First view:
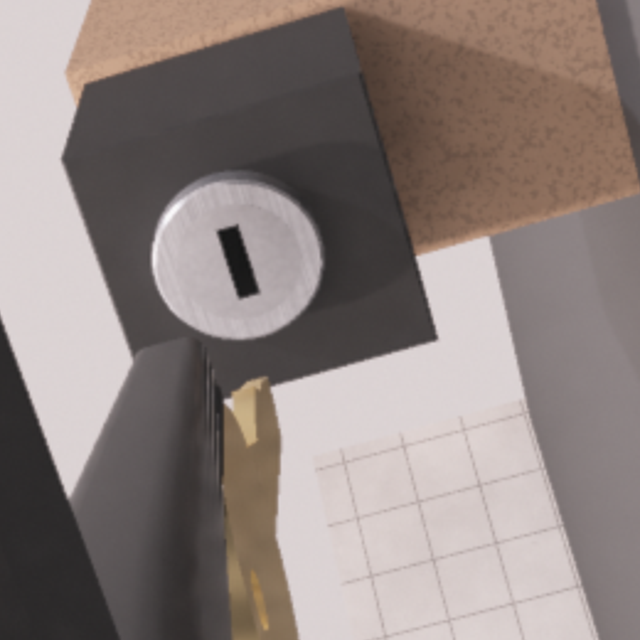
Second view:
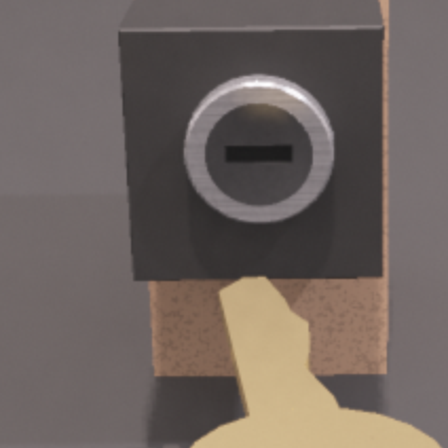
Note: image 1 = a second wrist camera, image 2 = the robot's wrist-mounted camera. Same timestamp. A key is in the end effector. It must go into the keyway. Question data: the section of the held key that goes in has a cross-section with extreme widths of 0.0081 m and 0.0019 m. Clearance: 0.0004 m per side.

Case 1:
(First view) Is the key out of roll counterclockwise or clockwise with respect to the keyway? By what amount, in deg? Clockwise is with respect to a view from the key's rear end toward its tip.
1° clockwise
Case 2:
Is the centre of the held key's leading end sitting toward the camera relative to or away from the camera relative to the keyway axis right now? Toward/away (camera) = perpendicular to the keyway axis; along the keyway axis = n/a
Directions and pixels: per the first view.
toward
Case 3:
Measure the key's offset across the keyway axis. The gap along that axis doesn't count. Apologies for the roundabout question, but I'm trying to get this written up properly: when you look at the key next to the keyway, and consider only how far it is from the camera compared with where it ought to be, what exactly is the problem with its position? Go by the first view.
It's too close to the camera
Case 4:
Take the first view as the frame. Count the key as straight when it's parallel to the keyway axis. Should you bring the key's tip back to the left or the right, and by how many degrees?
The left, 2°
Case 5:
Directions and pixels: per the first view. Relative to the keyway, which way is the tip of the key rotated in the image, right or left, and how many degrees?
Right, 2 degrees
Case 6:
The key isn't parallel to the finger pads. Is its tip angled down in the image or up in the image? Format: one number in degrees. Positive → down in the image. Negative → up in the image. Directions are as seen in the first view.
9
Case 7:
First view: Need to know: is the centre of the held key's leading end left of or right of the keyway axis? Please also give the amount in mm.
2.1 mm right
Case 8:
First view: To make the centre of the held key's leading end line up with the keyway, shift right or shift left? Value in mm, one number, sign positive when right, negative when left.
-2.1
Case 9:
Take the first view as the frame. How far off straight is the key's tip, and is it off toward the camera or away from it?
9°, away from the camera
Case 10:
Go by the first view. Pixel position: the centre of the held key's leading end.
(260, 391)
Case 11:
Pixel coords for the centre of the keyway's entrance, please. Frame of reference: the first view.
(238, 262)
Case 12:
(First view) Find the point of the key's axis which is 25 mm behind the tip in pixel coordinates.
(250, 483)
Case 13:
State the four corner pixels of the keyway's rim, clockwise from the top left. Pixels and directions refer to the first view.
(215, 230), (238, 223), (261, 293), (238, 299)
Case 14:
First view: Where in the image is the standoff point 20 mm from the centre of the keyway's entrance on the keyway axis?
(238, 333)
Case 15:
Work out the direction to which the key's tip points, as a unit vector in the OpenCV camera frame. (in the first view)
[0.05, -0.19, 0.98]
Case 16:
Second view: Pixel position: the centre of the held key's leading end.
(254, 285)
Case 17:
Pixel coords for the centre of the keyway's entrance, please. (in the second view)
(258, 155)
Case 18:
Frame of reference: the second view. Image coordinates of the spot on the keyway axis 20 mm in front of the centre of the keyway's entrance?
(252, 209)
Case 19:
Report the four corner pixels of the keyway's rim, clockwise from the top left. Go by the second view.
(224, 145), (292, 144), (293, 164), (225, 165)
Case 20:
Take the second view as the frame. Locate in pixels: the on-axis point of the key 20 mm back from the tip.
(280, 370)
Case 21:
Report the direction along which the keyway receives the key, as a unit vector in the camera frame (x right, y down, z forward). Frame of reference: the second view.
[0.00, -0.34, 0.94]
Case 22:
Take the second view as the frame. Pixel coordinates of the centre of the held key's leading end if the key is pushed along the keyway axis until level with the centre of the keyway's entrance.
(265, 172)
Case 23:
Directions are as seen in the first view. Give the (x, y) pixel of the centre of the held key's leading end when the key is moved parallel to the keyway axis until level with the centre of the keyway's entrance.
(256, 250)
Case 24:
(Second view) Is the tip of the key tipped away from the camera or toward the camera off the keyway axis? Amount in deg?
1° away
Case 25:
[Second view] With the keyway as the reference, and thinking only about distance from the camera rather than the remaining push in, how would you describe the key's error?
Further from the camera than the target
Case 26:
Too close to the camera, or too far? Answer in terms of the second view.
Too far.
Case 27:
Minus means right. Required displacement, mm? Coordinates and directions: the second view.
1.1 mm
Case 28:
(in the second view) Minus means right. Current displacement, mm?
-1.1 mm
